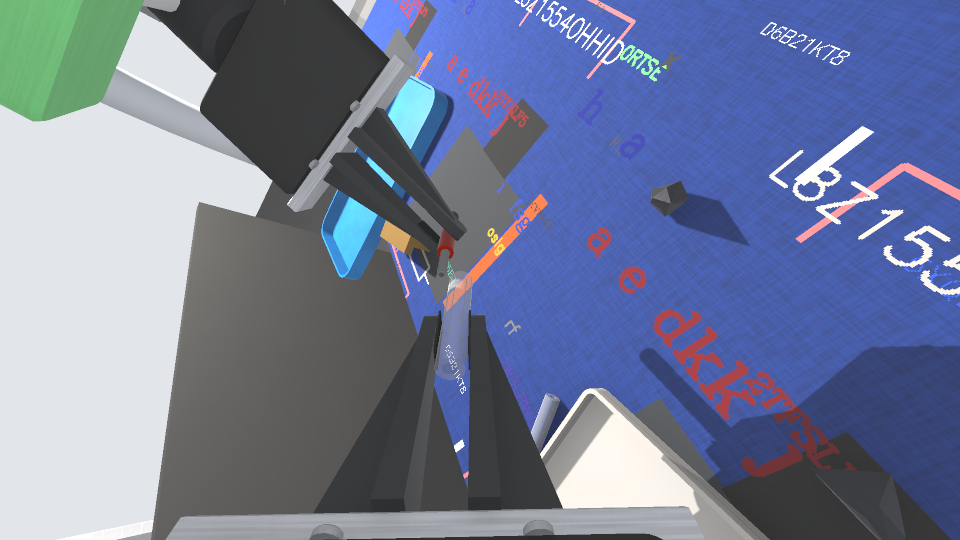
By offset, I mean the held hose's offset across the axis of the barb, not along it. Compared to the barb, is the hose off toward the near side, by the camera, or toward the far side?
Toward the far side, 1.1 mm.
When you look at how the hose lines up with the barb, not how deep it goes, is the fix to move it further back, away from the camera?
No
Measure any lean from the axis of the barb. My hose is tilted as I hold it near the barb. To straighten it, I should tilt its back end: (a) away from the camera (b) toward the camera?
b
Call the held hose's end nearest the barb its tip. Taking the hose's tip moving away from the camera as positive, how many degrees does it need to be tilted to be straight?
4°
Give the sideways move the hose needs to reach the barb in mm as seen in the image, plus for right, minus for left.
-8.3 mm
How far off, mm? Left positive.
-8.3 mm
